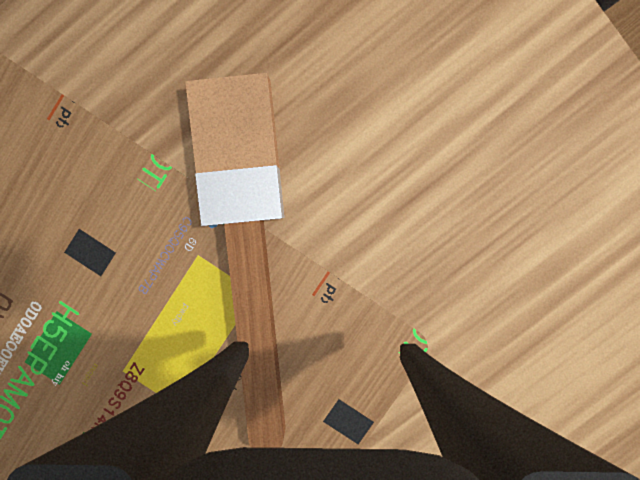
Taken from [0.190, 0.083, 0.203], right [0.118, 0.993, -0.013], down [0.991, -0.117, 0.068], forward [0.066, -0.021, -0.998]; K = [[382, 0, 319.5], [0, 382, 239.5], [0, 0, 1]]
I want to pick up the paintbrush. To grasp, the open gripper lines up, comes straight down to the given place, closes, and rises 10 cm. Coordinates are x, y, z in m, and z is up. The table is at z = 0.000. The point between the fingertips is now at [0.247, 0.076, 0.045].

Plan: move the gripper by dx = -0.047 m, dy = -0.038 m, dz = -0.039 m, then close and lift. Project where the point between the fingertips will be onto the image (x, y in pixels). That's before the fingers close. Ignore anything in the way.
[240, 244]

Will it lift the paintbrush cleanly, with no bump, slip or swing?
Yes.

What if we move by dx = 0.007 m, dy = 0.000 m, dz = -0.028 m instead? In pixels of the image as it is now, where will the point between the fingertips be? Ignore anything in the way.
[325, 345]

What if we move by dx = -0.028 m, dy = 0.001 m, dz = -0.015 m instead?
[319, 280]

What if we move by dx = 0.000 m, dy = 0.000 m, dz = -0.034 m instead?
[324, 327]

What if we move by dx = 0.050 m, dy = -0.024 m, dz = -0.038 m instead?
[290, 422]

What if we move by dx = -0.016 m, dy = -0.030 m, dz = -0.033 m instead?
[262, 304]

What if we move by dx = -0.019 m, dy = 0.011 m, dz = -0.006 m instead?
[345, 301]

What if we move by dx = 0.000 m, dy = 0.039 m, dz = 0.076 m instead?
[494, 454]
